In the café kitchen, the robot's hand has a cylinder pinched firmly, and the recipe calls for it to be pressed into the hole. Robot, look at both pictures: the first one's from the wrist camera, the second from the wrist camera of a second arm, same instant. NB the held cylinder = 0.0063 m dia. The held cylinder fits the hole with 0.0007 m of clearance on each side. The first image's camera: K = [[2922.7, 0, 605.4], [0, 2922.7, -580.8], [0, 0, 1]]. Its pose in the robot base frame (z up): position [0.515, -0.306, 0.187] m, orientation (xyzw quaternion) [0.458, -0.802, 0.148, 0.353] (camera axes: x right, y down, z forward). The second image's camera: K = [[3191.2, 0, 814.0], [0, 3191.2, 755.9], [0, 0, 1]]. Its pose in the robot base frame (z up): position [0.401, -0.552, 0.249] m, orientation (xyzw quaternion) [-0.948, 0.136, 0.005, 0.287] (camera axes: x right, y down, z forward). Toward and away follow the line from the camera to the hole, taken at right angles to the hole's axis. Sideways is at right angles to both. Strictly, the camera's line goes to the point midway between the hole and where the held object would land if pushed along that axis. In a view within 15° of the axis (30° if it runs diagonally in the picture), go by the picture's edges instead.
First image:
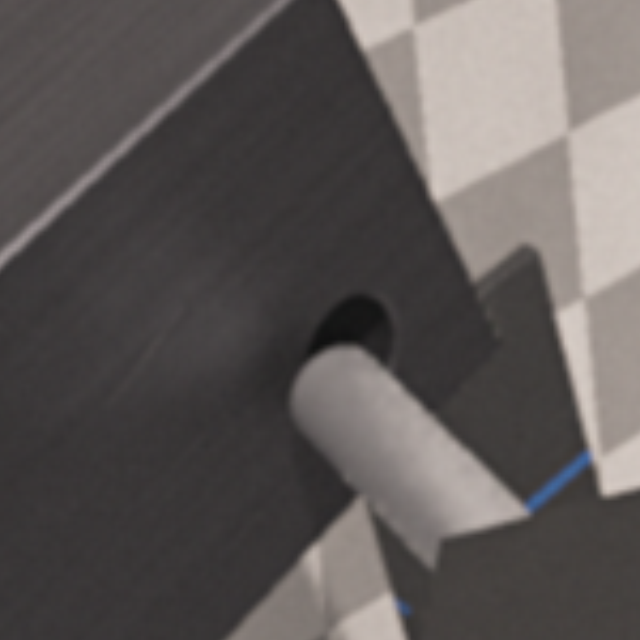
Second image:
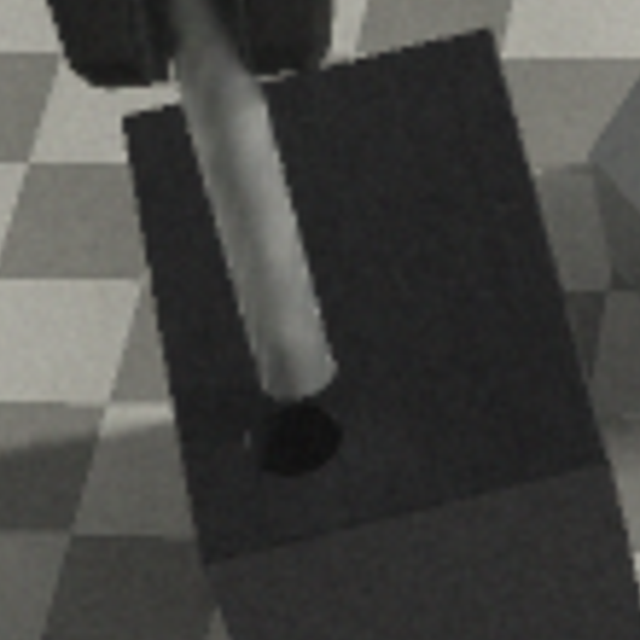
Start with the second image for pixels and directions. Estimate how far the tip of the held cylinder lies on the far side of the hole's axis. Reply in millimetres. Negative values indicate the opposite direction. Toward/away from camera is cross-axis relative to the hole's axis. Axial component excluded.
3.6
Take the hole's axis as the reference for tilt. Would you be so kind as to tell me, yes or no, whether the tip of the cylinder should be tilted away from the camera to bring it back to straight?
Yes
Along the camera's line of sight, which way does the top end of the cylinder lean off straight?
Away from the camera
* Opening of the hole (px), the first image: [353, 353]
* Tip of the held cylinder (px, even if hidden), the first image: [331, 389]
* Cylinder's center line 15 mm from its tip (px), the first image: [440, 501]
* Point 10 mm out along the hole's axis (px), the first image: [452, 401]
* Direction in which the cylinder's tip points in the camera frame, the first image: [-0.52, -0.18, 0.83]
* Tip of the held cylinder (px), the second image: [298, 380]
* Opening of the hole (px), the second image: [294, 438]
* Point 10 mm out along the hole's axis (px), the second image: [266, 362]
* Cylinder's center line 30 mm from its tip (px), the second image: [215, 72]
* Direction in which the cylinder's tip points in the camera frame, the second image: [0.11, 0.73, 0.68]
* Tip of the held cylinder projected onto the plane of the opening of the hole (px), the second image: [305, 401]
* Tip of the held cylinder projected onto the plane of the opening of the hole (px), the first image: [305, 376]
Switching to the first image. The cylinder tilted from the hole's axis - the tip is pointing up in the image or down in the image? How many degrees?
Up, 11°
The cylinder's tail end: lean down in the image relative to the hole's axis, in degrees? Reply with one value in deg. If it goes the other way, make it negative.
11
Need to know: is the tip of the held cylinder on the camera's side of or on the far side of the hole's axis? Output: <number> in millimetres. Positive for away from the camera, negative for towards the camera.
-3.1
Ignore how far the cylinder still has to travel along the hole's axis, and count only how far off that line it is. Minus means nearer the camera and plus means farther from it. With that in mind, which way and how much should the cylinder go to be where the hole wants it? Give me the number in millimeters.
+3.1 mm
